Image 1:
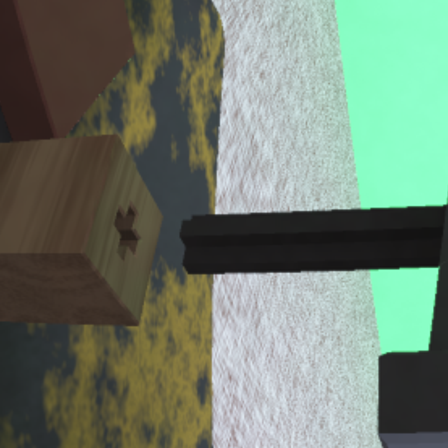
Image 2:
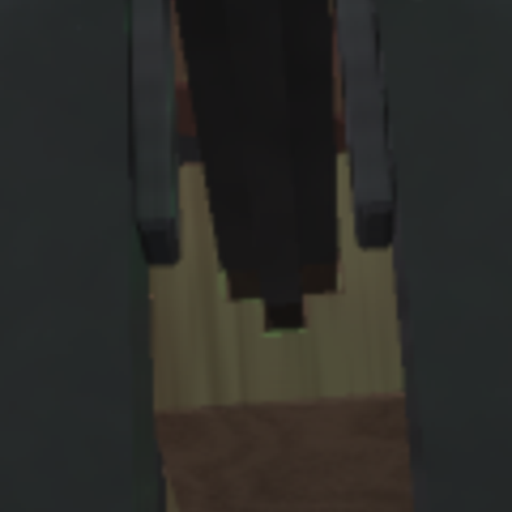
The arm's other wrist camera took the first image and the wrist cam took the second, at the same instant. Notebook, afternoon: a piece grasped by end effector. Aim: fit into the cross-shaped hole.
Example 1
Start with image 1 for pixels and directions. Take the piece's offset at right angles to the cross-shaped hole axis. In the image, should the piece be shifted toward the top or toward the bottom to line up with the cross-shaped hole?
Toward the top
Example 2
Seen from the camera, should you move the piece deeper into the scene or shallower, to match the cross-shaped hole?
Deeper
